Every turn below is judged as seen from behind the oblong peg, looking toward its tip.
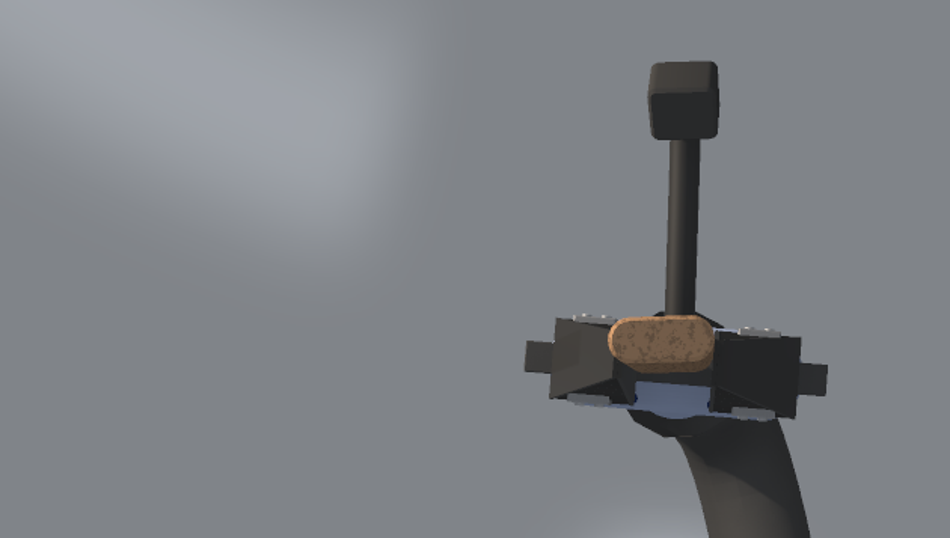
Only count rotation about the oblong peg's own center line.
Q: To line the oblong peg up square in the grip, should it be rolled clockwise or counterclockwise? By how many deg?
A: Counterclockwise, 6 degrees

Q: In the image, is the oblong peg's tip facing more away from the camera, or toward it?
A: Toward

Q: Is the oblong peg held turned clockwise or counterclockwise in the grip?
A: Clockwise
